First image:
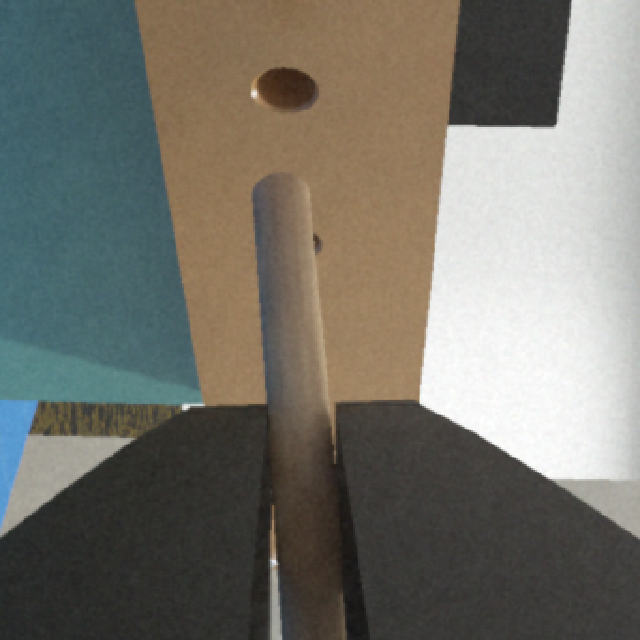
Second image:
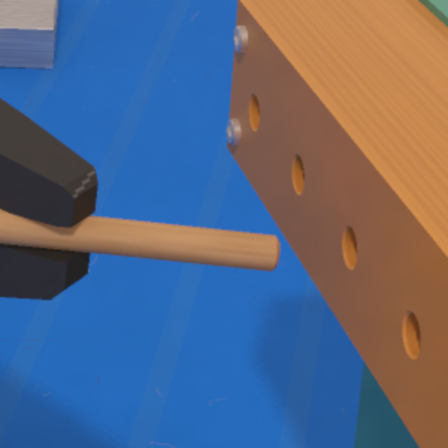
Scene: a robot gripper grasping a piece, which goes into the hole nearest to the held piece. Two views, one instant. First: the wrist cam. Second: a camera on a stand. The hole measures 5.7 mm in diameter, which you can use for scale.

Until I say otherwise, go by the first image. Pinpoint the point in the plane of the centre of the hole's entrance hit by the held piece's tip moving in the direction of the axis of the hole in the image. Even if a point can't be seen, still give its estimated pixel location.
(285, 94)

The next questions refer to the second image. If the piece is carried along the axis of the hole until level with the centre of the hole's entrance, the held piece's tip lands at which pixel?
(350, 249)

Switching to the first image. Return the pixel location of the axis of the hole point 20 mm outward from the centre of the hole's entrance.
(275, 267)

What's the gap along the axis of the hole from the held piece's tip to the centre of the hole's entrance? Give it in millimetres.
11 mm

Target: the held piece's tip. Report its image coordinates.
(280, 189)

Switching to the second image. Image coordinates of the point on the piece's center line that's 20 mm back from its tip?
(136, 239)

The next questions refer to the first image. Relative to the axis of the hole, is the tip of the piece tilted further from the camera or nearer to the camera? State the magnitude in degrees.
Further, 9°

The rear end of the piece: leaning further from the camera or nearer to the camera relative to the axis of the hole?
Nearer

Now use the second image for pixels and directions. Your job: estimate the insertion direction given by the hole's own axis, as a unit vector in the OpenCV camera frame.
[0.98, -0.05, 0.21]

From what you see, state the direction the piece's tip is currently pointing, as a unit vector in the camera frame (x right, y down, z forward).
[0.99, 0.11, 0.13]

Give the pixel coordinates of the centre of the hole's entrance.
(349, 247)

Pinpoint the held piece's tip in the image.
(276, 253)

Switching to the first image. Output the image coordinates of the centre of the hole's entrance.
(285, 91)

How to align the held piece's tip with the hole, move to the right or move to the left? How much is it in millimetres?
0 mm

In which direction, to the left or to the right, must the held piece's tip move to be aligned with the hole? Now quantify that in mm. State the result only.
0 mm

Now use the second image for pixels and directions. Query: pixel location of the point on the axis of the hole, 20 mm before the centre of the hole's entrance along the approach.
(214, 256)

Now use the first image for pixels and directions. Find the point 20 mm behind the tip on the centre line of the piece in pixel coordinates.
(294, 360)
